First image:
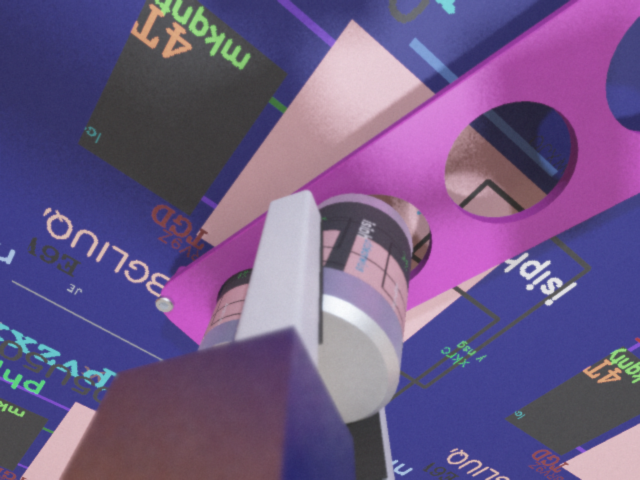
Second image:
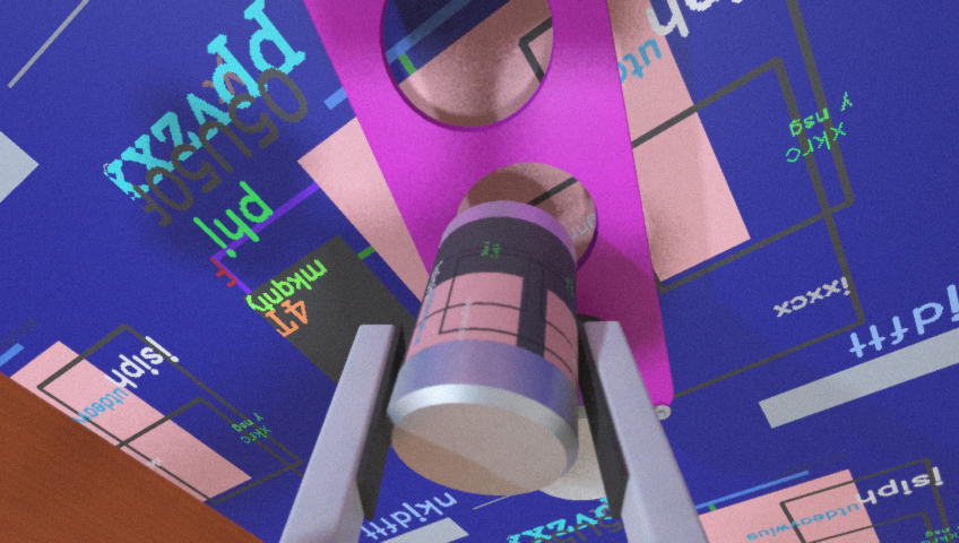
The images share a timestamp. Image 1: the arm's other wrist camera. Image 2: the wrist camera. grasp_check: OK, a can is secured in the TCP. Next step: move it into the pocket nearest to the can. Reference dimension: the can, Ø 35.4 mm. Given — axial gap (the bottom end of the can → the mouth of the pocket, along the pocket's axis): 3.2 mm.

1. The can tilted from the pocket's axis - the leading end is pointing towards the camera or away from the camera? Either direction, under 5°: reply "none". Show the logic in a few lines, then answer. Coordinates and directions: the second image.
Leading end at x=507, y=254
50 mm back along its center line: x=482, y=419
If it were straight, that would be at x=512, y=392
The difference has a component of 29.9 px away from the camera
At about 3.88 px/mm, that's 29.9 / 3.88 = 7.7 mm
Its rear end leans asin(7.7 / 50) = 9° that way, so its leading end points towards the camera
=> Towards
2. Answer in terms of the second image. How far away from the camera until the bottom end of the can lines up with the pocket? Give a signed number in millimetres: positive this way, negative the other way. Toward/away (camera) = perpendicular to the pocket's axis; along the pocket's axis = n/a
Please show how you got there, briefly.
The second image: leading end at x=507, y=254, pocket at x=526, y=232
The first image: leading end at x=356, y=243, pocket at x=374, y=246
Let g be the gap along the axis, d the offset away from the second image's camera, and s the offset to the right in the second image
s ≈ -5.2 mm
In the second image it looks 5.1 mm out along the axis: 0.45 g + 0.89 d + 0.04 s = 5.1
In the first image it looks -5.5 mm across the axis (right is positive): -0.97 d + 0.26 s = -5.5
Solving: g = 3.3 mm, d = 4.3 mm
=> -4.3
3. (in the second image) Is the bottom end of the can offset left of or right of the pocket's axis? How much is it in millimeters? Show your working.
Leading end at x=507, y=254, pocket at x=526, y=232
Gap along the axis ≈ 3.2 mm
Pushed straight in, it lands at x=507, y=248
Its miss has a component of 19.8 px left
Scale that way ≈ 3.78 px/mm
Offset = 19.8 / 3.78 = 5.2 mm
=> Left, 5.2 mm
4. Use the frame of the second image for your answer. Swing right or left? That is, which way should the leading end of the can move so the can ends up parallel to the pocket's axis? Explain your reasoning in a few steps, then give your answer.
Leading end at x=507, y=254
50 mm back along its center line: x=482, y=419
If it were straight, that would be at x=512, y=392
The difference has a component of 33.5 px left
At about 5.46 px/mm, that's 33.5 / 5.46 = 6.1 mm
Its rear end leans asin(6.1 / 50) = 7° that way, so its leading end points right
=> Left
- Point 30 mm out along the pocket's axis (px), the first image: x=381, y=303
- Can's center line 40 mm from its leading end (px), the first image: x=329, y=318
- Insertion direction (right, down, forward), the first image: [0.05, -0.50, 0.86]
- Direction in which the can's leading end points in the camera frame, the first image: [0.24, -0.45, 0.86]
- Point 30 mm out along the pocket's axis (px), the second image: x=533, y=296
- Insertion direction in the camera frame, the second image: [0.03, -0.54, 0.84]
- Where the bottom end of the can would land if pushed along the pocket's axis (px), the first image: x=356, y=238
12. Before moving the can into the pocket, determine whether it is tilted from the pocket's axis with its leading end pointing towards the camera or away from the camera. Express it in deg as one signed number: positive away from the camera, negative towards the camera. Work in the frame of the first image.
4
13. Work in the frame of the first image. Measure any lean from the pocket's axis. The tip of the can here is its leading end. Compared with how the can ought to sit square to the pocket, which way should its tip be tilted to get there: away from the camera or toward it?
Toward it
